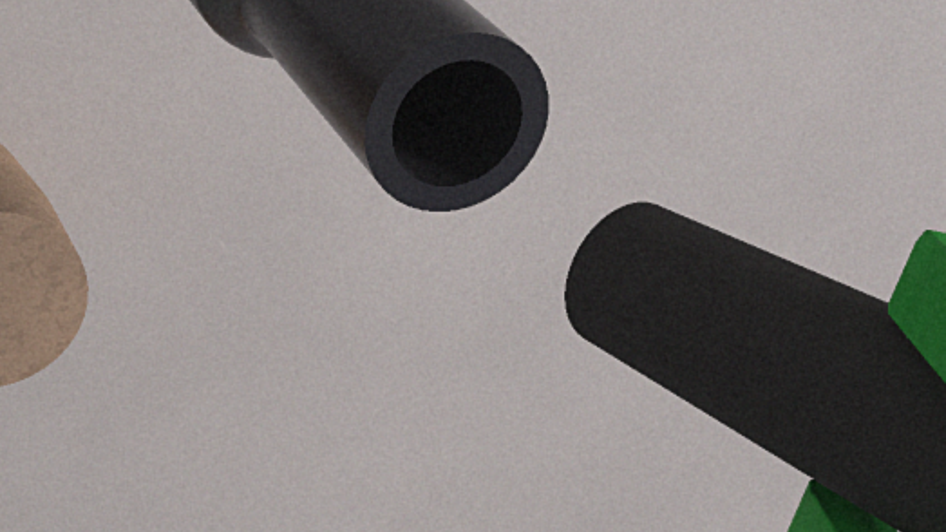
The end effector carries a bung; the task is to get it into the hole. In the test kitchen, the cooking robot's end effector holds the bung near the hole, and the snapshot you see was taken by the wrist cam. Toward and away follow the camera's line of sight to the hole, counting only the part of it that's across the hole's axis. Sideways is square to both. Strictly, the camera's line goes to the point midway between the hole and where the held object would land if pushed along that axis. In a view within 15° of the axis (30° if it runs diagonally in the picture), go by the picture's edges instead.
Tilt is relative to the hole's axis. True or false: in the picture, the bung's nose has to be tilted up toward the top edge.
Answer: True
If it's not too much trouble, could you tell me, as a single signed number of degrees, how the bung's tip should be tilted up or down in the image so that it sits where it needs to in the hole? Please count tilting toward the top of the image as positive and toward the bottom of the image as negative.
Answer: +14°
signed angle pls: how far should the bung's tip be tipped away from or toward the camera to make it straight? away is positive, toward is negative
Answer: +7°
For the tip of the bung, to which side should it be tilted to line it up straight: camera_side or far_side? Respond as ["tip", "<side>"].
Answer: ["tip", "far_side"]
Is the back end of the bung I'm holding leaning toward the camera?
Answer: No.
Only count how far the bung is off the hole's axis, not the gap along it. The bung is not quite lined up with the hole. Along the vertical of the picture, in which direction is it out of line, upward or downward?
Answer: Upward
